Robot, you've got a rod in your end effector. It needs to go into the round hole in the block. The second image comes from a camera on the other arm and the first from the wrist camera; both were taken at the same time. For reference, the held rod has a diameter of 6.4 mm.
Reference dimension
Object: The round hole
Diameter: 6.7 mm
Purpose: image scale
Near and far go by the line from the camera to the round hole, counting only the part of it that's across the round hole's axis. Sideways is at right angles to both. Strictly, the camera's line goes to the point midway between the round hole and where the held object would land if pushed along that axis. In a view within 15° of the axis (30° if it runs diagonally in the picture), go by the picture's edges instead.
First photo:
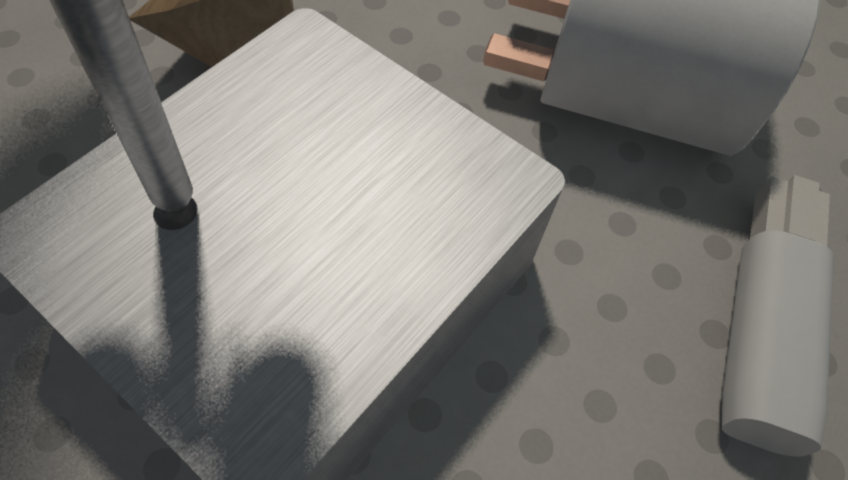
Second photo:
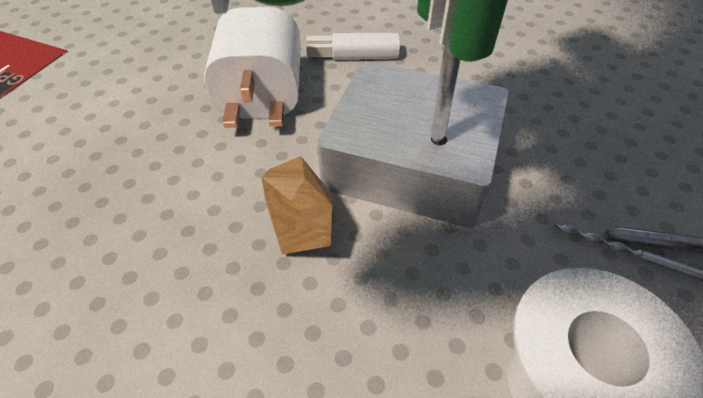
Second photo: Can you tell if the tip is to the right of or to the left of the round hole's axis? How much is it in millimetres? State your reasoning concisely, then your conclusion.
Tip at (436, 139), round hole at (439, 139)
Gap along the axis ≈ 0.3 mm
Pushed straight in, it lands at (436, 140)
Its miss has a component of 2.3 px to the left
Scale that way ≈ 2.49 px/mm
Offset = 2.3 / 2.49 = 0.9 mm
=> Left, 0.9 mm

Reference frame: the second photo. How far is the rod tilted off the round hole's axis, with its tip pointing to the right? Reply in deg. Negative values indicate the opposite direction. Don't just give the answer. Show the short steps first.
Tip at (436, 139)
30 mm back along its center line: (448, 74)
If it were straight, that would be at (448, 78)
The difference has a component of 1.1 px to the left
At about 2.84 px/mm, that's 1.1 / 2.84 = 0.4 mm
Its top leans asin(0.4 / 30) = 1° that way, so its tip points to the right
=> 1

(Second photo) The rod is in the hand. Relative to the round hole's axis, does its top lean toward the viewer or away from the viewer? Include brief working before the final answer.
Tip at (436, 139)
30 mm back along its center line: (448, 74)
If it were straight, that would be at (448, 78)
The difference has a component of 4.1 px away from the viewer
At about 1.68 px/mm, that's 4.1 / 1.68 = 2.4 mm
Its top leans asin(2.4 / 30) = 5° that way, so its tip points toward the viewer
=> Away

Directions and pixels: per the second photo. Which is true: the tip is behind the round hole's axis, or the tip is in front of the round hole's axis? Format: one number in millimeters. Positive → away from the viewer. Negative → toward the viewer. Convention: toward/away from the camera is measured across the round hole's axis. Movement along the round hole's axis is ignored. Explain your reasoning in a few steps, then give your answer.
The second photo: tip at (436, 139), round hole at (439, 139)
The first photo: tip at (176, 204), round hole at (175, 211)
Let g be the gap along the axis, d the offset away from the second photo's camera, and s the offset to the right in the second photo
s ≈ -0.9 mm
In the second photo it looks -0.2 mm out along the axis: 0.73 g + 0.68 d = -0.2
In the first photo it looks 0.9 mm out along the axis: 0.6 g - 0.75 d - 0.29 s = 0.9
Solving: g = 0.3 mm, d = -0.6 mm
=> -0.6
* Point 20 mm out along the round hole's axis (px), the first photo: (129, 126)
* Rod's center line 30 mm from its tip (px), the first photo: (117, 69)
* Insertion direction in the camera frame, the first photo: [-0.05, 0.50, 0.86]
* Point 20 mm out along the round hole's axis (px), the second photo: (447, 100)
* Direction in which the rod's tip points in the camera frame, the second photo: [0.00, 0.69, 0.72]
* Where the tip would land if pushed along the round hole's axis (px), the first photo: (177, 205)
